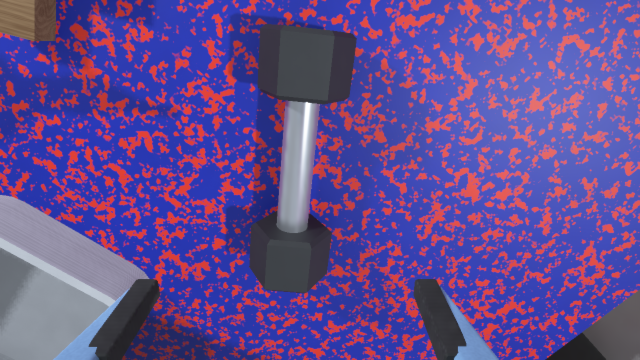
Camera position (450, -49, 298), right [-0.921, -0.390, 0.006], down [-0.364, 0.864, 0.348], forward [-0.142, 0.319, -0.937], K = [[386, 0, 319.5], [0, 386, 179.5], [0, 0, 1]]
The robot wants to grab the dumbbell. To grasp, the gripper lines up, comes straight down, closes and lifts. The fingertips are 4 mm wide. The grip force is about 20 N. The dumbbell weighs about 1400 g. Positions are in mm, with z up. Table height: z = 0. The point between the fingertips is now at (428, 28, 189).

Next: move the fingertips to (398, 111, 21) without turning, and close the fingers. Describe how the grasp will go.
It swings in the fingers, since they grip too far from its center of mass.

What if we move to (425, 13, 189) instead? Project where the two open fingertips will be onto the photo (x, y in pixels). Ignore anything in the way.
(180, 254) and (443, 254)

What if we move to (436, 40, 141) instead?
(177, 239) and (362, 239)

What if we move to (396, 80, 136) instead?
(233, 322) and (397, 322)

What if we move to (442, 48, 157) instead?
(144, 267) and (344, 267)
